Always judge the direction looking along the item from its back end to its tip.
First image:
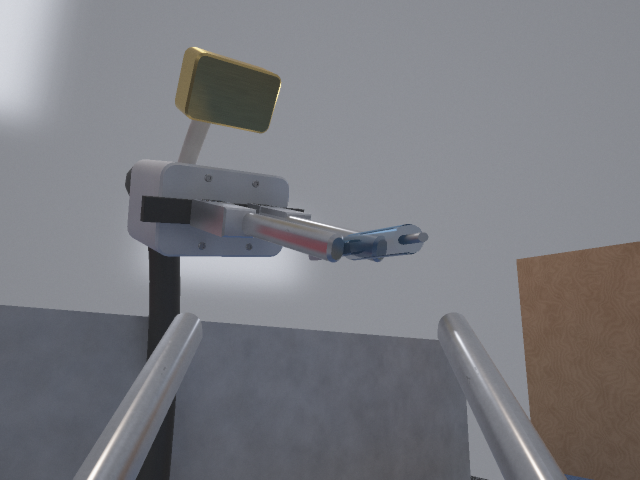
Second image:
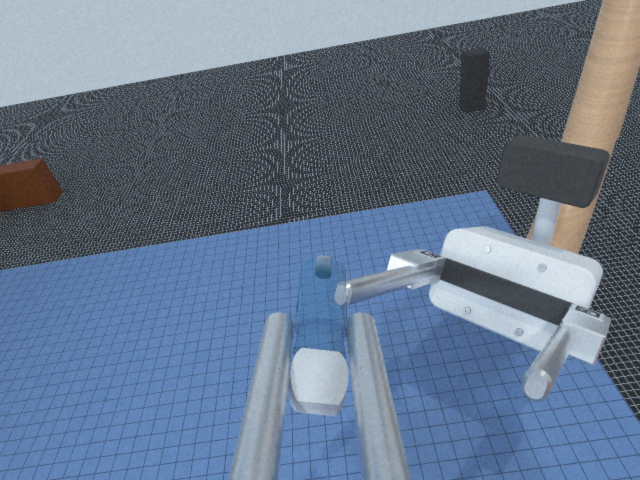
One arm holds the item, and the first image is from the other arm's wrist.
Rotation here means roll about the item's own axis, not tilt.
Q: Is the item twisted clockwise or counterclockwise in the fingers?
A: Clockwise
